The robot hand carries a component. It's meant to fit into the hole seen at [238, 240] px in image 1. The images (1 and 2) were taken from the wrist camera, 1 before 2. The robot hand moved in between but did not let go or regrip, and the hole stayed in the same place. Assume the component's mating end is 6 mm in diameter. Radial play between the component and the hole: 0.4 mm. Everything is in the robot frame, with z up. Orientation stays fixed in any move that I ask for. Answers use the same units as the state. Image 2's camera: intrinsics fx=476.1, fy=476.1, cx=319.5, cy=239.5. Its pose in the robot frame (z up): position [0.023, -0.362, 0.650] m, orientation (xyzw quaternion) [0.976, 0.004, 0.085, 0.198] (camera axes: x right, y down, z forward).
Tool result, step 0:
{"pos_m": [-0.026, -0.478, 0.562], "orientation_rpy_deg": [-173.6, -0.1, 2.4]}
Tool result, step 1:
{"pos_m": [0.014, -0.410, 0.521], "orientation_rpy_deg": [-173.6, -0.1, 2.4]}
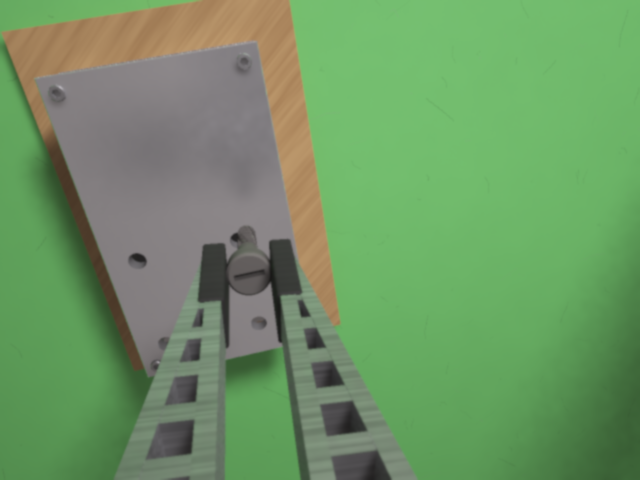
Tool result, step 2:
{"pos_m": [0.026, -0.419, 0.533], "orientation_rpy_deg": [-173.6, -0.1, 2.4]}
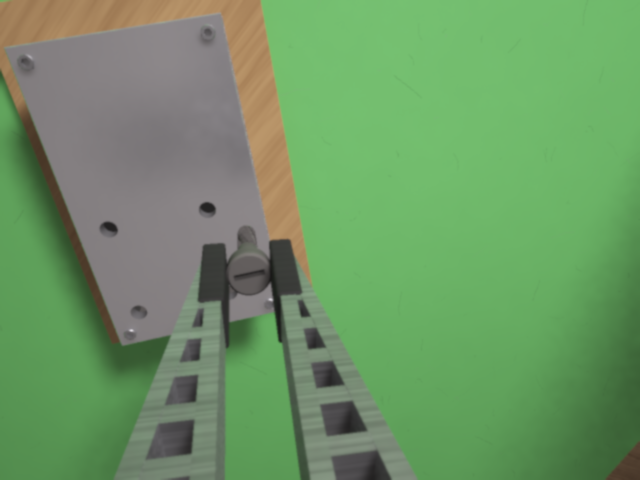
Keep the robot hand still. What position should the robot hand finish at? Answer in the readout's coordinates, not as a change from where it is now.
[0.026, -0.419, 0.533]

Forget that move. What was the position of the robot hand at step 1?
[0.014, -0.410, 0.521]

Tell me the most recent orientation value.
[-173.6, -0.1, 2.4]
